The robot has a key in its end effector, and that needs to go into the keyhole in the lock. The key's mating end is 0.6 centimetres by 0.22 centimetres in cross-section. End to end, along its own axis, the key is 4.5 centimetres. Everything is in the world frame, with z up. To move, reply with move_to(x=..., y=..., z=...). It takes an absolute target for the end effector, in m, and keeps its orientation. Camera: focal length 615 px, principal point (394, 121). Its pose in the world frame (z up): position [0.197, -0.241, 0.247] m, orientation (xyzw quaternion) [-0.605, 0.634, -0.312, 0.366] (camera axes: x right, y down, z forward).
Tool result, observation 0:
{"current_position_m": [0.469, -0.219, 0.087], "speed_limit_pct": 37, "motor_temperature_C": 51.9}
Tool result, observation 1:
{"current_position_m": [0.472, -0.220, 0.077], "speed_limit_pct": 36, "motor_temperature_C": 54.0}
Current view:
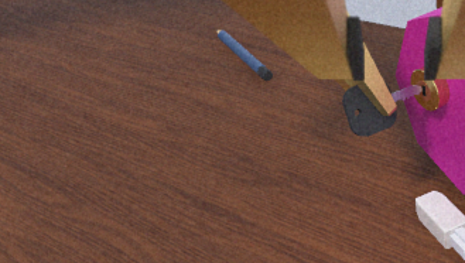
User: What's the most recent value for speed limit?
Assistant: 36%

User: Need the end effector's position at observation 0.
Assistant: [0.469, -0.219, 0.087]
